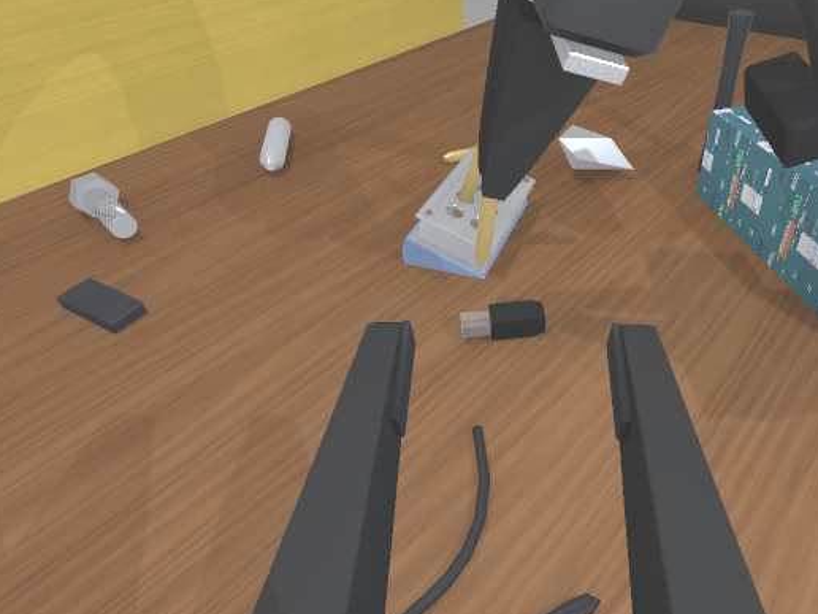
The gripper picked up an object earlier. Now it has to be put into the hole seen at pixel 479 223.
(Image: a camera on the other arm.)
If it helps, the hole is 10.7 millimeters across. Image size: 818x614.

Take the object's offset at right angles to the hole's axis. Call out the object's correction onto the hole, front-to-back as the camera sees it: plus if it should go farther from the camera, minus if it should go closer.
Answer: +39.1 mm

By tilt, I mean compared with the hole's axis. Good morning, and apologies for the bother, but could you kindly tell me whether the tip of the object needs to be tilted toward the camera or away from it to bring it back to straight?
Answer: Toward

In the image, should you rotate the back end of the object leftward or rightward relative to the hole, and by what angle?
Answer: Rightward, 12°

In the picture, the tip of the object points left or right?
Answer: right

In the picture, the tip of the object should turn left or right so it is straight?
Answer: left
